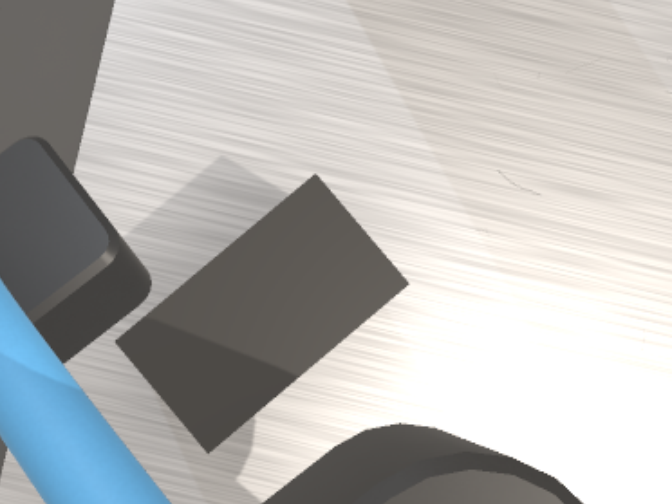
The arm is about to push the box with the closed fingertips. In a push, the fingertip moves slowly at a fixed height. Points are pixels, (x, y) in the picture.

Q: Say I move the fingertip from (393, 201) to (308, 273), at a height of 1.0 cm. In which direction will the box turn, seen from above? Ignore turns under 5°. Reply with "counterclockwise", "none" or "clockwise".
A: none
